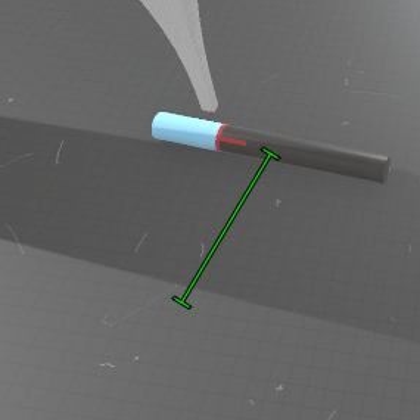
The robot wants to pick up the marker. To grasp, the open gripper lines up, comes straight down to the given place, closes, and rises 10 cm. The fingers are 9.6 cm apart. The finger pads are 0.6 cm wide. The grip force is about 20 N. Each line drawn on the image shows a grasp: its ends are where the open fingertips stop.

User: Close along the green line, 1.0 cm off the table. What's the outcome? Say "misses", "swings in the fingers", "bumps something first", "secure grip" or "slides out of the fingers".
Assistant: bumps something first
